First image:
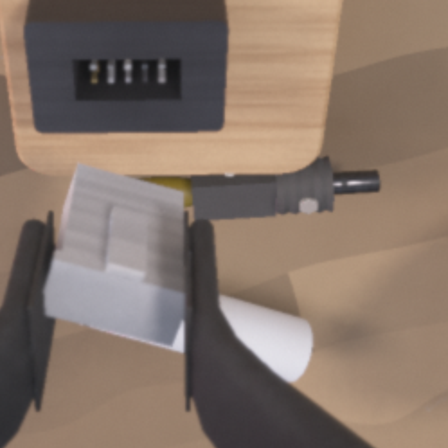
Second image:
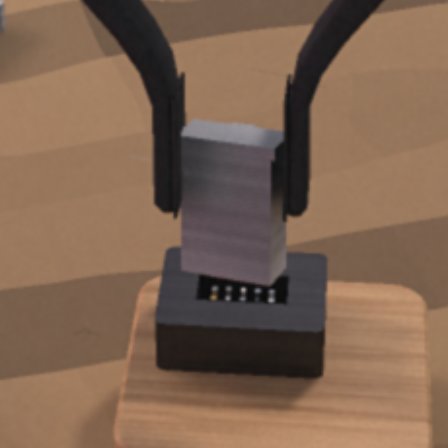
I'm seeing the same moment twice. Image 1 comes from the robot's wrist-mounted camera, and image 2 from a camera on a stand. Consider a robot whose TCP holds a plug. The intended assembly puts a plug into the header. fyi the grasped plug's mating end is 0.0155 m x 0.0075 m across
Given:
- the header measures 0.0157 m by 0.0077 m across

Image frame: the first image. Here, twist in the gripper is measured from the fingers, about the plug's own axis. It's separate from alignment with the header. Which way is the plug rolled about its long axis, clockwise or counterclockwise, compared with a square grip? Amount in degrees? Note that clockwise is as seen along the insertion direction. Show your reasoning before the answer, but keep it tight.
Across its tip, its midline runs from (70, 184) to (175, 212)
Square in the fingers, that would run from (69, 198) to (177, 198)
So it's rolled about 18° clockwise
=> clockwise, 18 degrees
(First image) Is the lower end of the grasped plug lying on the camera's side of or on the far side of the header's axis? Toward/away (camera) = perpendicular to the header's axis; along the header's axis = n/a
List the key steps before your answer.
The first image: tip at (123, 198), header at (127, 80)
The second image: tip at (233, 270), header at (242, 287)
Let g be the gap along the axis, d the offset away from the first image's camera, and s the offset to the right in the first image
s ≈ -0.1 mm
In the first image it looks 16.9 mm out along the axis: 0.63 g + 0.78 d = 16.9
In the second image it looks 2.8 mm out along the axis: 0.77 g - 0.63 d - 0.07 s = 2.8
Solving: g = 12.9 mm, d = 11.3 mm
=> far side
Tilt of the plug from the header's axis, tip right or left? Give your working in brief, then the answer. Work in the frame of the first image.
Tip at (123, 198)
20 mm back along its center line: (116, 284)
If it were straight, that would be at (120, 314)
The difference has a component of 4.7 px left
At about 8.06 px/mm, that's 4.7 / 8.06 = 0.6 mm
Its rear end leans asin(0.6 / 20) = 2° that way, so its tip points right
=> right
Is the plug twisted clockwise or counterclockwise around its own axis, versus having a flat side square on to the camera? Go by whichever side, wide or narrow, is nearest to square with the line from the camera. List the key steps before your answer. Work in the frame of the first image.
Across its tip, its midline runs from (70, 184) to (175, 212)
Square to the camera, that would run from (69, 194) to (177, 202)
So it's rolled about 12° clockwise
=> clockwise
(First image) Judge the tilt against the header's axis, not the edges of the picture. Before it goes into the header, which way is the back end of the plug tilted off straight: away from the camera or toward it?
The back end is tilted 14° toward the camera.
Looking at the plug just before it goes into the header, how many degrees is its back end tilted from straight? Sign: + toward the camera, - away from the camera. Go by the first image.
+14°
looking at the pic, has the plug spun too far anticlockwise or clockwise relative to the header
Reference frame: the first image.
clockwise
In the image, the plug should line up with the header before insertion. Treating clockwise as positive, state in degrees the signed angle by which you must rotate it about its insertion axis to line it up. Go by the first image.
-18°
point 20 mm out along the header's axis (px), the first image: (125, 177)
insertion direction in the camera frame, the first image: [-0.02, -0.61, 0.79]
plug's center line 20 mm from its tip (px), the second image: (233, 155)
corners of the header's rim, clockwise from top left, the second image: (199, 271), (289, 275), (287, 304), (195, 299)
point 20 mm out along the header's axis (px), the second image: (242, 194)
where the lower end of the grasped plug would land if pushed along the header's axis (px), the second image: (234, 330)
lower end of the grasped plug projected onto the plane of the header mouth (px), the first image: (125, 137)
